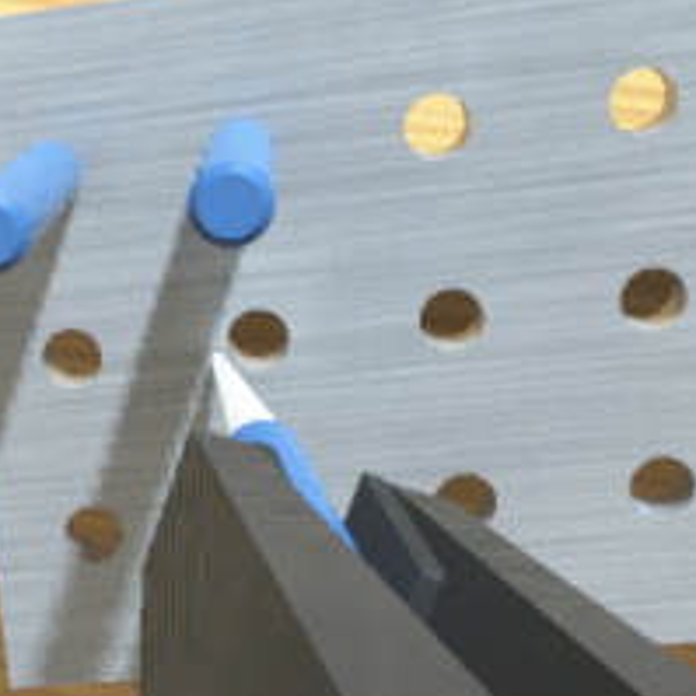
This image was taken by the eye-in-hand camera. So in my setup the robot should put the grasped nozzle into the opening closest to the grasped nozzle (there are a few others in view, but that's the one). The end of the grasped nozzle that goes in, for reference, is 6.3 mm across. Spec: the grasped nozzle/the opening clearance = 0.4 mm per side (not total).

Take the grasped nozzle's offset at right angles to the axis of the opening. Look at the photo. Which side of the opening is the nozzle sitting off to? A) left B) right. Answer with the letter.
A
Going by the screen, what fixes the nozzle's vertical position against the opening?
Bring it higher
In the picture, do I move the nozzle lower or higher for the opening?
Move it higher in the picture.
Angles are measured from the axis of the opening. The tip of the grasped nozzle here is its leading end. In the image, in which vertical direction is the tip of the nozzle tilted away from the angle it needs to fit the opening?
Up
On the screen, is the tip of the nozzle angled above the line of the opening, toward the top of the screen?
Yes
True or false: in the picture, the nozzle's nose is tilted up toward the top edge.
True
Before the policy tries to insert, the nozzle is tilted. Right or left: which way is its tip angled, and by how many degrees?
Left, 8 degrees
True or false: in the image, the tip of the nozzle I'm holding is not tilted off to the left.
False
